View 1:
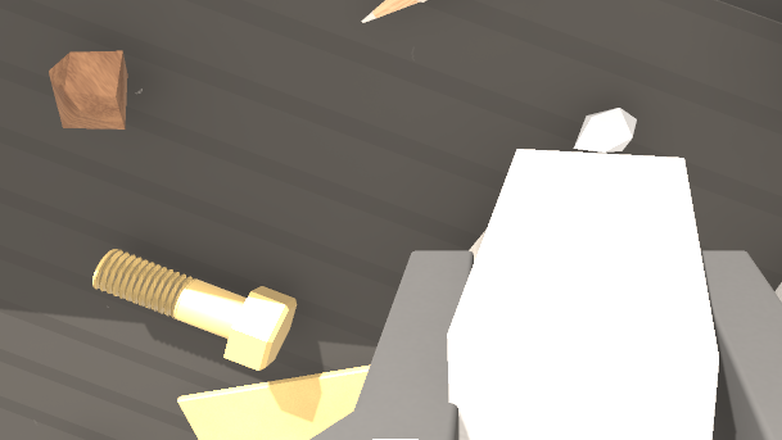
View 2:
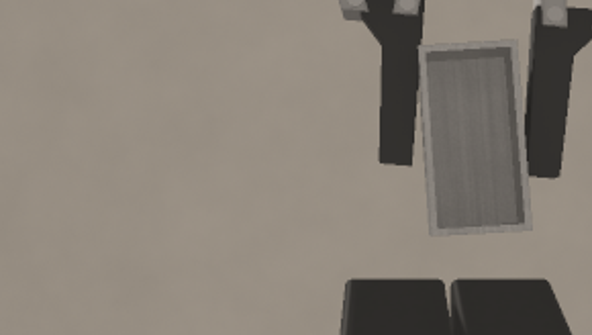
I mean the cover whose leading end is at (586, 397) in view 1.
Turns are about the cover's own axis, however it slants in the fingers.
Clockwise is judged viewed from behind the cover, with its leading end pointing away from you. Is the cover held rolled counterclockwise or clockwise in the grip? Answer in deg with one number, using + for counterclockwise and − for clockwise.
-8.3
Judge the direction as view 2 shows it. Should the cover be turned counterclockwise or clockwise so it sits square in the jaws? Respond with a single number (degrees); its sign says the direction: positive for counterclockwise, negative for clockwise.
-8.3
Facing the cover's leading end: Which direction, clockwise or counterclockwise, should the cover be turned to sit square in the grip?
Clockwise
